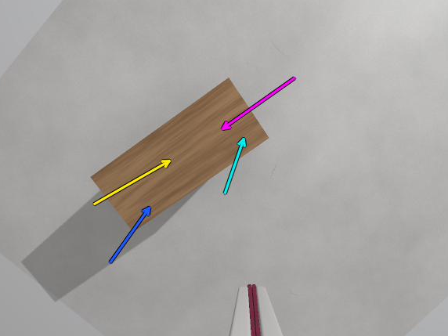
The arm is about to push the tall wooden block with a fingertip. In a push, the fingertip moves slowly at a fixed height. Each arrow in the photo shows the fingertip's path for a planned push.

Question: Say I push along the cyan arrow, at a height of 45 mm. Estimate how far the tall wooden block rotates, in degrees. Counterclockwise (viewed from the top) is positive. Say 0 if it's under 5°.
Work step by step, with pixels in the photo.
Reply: The push goes from (225, 193) to (243, 139).
In the photo, it goes mostly up.
The center of mass is at (187, 151).
The push's line passes right of the center of mass.
Pushing up, right of the center of mass, turns it counterclockwise.
Answer: 12
